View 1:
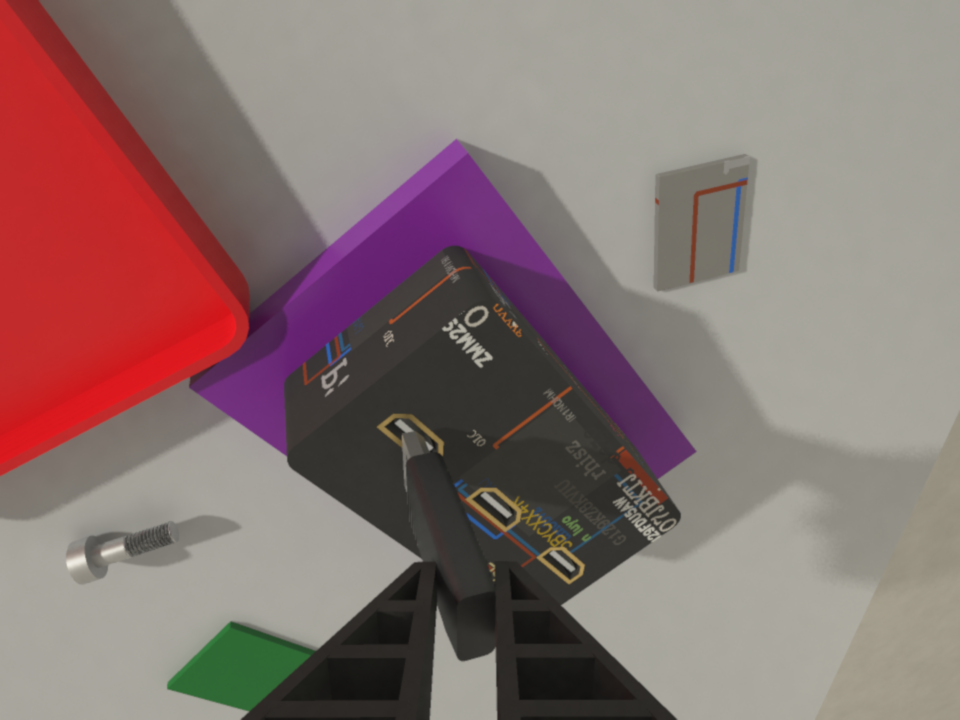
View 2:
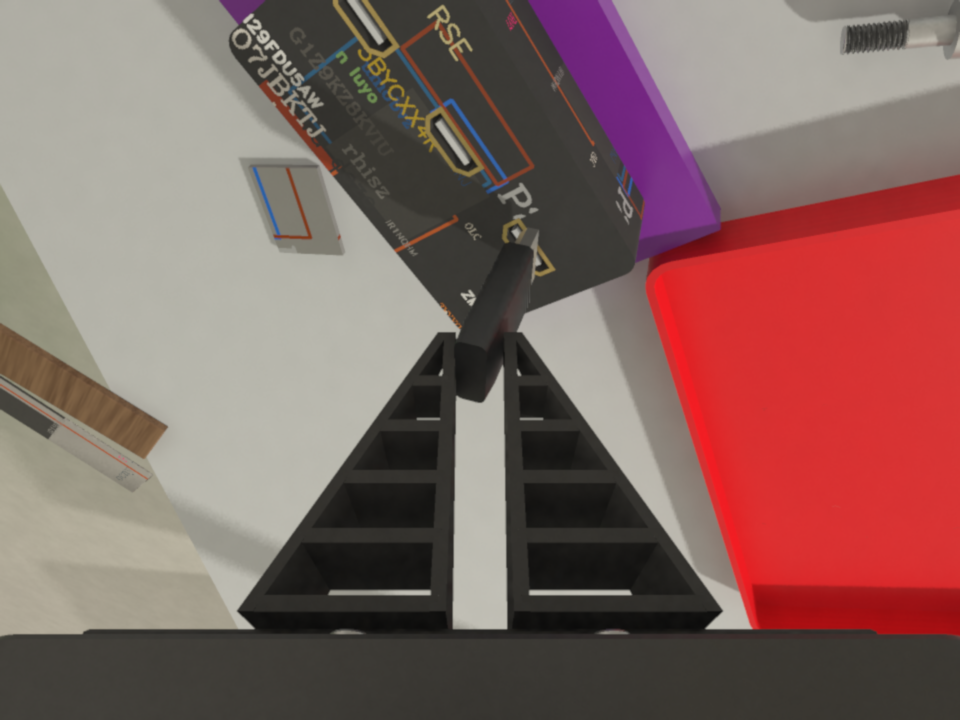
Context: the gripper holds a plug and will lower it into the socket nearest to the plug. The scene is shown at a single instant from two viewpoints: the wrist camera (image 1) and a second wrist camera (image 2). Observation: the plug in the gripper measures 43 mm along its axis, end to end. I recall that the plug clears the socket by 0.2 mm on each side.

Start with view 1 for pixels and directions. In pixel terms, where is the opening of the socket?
(415, 438)

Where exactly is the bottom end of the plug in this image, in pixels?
(413, 457)

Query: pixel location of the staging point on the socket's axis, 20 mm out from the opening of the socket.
(434, 504)

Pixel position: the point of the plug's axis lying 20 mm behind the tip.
(439, 525)

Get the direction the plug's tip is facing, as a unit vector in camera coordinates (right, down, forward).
[-0.31, -0.52, 0.80]

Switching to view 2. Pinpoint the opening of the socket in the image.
(525, 249)

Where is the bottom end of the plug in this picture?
(527, 252)

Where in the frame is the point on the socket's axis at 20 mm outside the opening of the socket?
(507, 300)

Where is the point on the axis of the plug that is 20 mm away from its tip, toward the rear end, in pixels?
(503, 303)

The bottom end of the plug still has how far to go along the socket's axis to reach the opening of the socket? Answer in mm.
4 mm

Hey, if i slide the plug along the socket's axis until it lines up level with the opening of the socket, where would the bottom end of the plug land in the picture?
(530, 243)

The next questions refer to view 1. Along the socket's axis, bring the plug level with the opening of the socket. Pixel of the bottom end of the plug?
(410, 446)

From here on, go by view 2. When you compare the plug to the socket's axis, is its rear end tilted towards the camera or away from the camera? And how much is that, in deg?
1 degree away

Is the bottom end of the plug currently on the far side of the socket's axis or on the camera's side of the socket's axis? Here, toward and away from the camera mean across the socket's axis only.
Camera's side

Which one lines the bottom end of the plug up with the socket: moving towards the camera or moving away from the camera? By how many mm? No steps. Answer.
2 mm away

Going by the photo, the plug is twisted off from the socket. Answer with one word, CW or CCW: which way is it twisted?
CW

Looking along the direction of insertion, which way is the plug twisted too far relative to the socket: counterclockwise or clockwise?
clockwise

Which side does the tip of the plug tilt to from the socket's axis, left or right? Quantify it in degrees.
3 degrees right

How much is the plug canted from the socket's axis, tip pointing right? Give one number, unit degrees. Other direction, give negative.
3

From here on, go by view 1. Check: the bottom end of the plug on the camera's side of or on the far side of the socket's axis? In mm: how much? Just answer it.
2 mm to the far side

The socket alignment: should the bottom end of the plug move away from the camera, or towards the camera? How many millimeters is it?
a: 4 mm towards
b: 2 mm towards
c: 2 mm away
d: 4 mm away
b

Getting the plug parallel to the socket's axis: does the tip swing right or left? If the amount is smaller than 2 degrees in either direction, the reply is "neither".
Right
